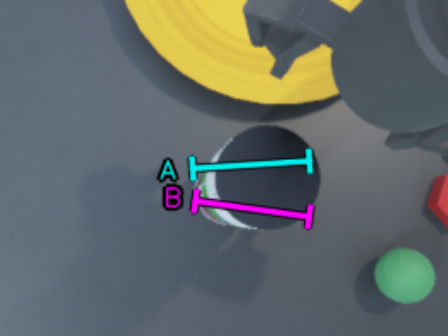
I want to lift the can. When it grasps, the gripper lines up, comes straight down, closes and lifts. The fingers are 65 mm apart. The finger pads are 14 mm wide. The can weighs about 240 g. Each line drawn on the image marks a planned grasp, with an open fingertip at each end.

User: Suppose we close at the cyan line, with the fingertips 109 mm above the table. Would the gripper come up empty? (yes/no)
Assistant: no
